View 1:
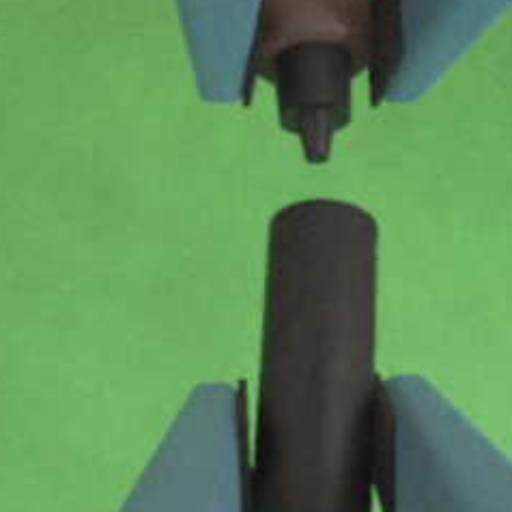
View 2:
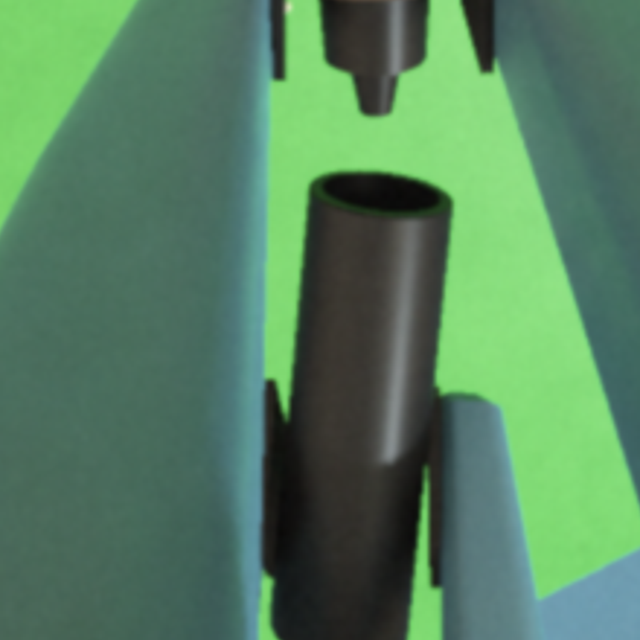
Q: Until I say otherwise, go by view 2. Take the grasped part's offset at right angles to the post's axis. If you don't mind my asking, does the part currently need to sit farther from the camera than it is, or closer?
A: closer
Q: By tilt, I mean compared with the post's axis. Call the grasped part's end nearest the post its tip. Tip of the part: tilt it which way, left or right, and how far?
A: 6° to the left
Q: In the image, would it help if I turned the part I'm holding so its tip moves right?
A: No
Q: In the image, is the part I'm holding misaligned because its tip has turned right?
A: Yes
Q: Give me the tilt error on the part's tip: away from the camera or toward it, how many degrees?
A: Away from the camera, 10°
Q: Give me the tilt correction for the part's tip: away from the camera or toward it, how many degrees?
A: Toward the camera, 10°
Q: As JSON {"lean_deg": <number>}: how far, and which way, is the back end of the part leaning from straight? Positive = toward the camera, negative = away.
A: {"lean_deg": 10}
